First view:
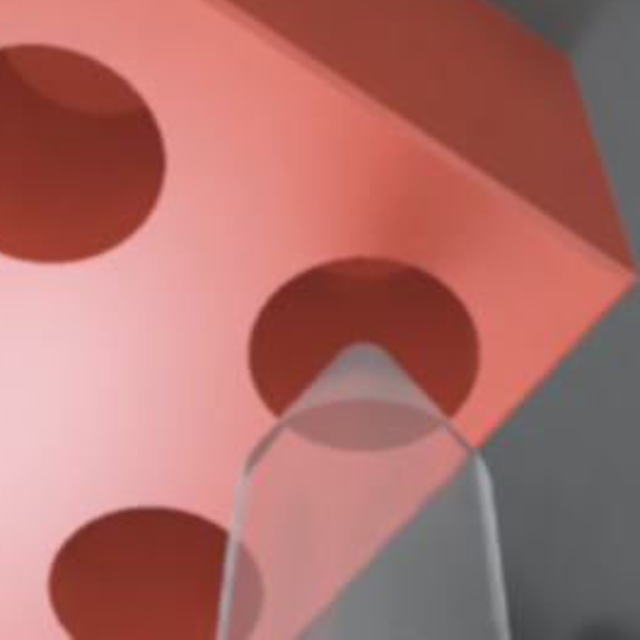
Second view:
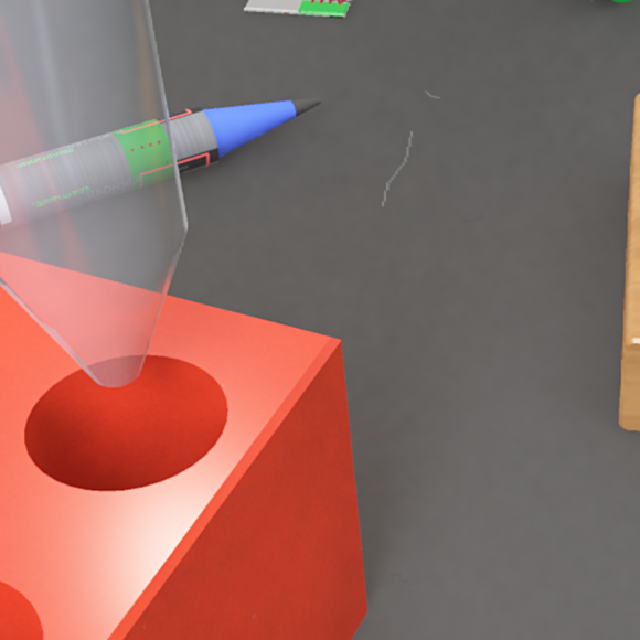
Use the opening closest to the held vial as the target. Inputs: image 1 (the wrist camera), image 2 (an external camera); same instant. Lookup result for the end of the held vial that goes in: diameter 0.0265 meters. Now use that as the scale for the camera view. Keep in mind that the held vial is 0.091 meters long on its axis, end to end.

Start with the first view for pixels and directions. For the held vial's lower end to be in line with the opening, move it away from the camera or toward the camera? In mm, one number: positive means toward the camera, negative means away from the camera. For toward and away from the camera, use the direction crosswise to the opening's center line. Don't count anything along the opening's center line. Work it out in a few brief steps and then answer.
The first view: tip at (363, 367), opening at (364, 357)
The second view: tip at (116, 371), opening at (127, 419)
Let g be the gap along the axis, d the offset away from the first view's camera, and s the offset to the right in the first view
s ≈ -0.1 mm
In the first view it looks 1.2 mm out along the axis: 0.57 g + 0.82 d = 1.2
In the second view it looks 6.9 mm out along the axis: 0.75 g - 0.66 d - 0.04 s = 6.9
Solving: g = 6.5 mm, d = -3.1 mm
Final answer: -3.1
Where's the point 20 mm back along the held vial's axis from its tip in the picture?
(363, 480)
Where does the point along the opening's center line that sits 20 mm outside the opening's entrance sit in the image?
(364, 464)
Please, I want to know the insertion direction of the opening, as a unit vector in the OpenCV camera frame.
[0.00, -0.39, 0.92]
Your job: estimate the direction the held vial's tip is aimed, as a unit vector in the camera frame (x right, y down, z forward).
[0.00, -0.39, 0.92]
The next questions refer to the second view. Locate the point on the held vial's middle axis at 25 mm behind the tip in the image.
(82, 227)
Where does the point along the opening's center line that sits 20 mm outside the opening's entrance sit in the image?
(101, 310)
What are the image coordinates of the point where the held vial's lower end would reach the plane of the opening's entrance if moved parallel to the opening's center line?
(124, 405)
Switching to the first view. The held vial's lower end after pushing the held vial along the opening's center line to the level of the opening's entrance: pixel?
(363, 335)
